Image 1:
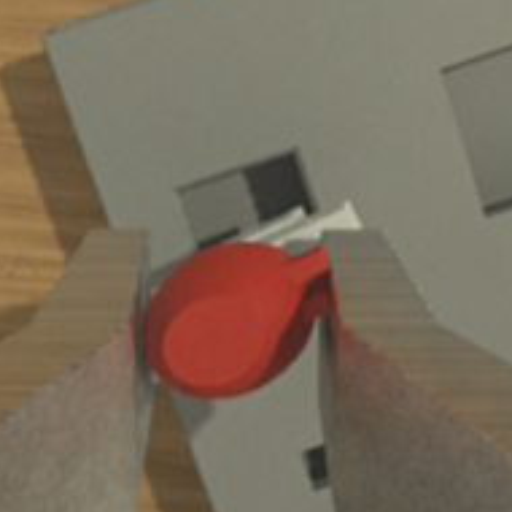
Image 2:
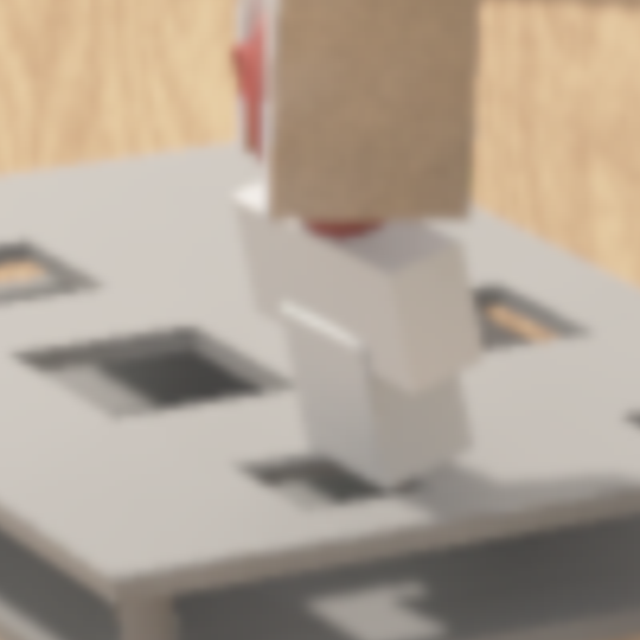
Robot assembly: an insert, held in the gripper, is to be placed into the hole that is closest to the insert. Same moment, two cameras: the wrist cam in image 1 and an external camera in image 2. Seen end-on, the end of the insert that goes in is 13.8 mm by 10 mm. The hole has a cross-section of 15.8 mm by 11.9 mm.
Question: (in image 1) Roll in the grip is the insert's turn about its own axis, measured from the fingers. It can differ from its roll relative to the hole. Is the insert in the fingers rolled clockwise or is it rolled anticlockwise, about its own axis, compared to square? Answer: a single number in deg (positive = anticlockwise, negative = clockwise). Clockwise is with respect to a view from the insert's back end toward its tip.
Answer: 26
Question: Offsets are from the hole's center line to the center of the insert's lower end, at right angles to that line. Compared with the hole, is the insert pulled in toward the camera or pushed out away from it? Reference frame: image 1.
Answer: Pushed out
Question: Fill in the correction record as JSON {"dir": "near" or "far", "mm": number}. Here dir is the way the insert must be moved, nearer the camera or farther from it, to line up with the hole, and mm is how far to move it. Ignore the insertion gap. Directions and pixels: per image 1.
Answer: {"dir": "near", "mm": 6.2}
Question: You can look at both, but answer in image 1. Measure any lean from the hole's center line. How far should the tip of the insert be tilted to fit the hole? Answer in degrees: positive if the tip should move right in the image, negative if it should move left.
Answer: -8°
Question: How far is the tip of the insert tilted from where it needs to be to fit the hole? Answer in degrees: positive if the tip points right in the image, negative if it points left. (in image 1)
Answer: +8°
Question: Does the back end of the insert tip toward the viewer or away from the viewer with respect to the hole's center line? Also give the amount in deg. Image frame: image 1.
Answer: toward, 11°
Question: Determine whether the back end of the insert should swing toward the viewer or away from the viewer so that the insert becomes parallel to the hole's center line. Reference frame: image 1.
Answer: away
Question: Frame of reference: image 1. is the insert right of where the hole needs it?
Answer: yes
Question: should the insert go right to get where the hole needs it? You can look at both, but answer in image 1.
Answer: no
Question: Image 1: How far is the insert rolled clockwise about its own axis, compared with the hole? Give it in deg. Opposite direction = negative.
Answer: -8
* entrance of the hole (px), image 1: (250, 216)
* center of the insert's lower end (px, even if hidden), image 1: (269, 264)
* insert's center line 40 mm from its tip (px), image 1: (223, 328)
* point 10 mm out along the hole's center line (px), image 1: (253, 238)
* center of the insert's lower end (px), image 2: (390, 449)
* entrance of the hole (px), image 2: (332, 477)
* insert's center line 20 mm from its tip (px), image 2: (354, 261)
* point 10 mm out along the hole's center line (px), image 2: (328, 375)
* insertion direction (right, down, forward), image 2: [0.02, 0.97, 0.23]
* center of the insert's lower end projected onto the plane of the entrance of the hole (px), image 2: (391, 465)
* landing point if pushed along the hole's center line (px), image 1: (268, 260)
